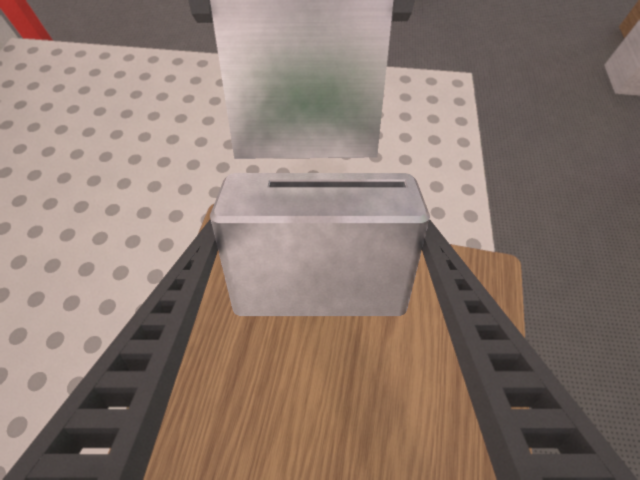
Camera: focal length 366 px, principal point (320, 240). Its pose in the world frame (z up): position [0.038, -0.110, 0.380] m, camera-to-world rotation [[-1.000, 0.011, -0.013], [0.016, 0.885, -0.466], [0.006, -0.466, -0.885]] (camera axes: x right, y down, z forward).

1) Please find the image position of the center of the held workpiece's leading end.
(306, 156)
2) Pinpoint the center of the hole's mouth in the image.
(337, 183)
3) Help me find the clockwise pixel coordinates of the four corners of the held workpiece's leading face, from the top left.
(236, 154), (375, 153), (377, 157), (234, 159)
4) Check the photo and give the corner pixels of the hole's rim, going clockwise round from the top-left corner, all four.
(270, 180), (404, 180), (406, 186), (269, 186)
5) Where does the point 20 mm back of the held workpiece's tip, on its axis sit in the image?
(304, 86)
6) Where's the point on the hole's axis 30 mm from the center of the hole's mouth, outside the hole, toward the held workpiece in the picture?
(341, 86)
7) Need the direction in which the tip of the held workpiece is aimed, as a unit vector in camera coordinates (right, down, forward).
[0.00, 0.80, 0.60]
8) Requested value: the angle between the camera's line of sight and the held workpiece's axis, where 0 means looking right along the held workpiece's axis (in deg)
65.8
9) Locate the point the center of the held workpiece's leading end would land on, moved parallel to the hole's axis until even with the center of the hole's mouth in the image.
(306, 182)
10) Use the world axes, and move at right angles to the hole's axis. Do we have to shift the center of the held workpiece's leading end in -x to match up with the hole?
yes
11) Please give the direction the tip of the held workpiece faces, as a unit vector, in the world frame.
[0.00, 0.42, -0.91]
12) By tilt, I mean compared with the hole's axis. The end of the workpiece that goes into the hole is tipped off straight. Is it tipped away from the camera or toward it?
toward
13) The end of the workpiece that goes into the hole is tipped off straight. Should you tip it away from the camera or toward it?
away
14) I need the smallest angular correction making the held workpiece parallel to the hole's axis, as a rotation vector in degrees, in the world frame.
[-4, 0, 0]
